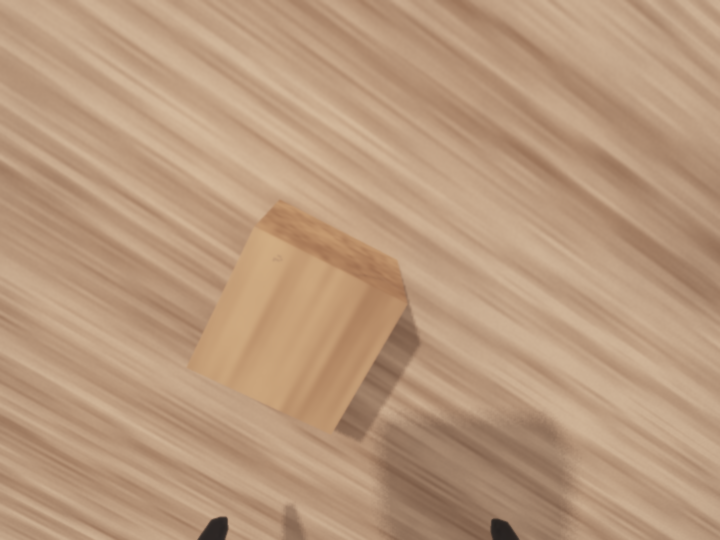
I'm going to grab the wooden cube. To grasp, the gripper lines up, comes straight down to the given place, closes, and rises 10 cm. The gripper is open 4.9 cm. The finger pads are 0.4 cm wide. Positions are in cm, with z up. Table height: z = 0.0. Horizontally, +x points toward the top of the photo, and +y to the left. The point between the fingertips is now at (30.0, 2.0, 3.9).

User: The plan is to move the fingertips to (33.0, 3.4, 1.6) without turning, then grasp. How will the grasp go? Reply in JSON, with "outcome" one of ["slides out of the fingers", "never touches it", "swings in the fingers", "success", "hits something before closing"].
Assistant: {"outcome": "success"}

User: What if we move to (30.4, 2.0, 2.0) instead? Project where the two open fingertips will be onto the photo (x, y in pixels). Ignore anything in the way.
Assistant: (247, 444) and (471, 446)
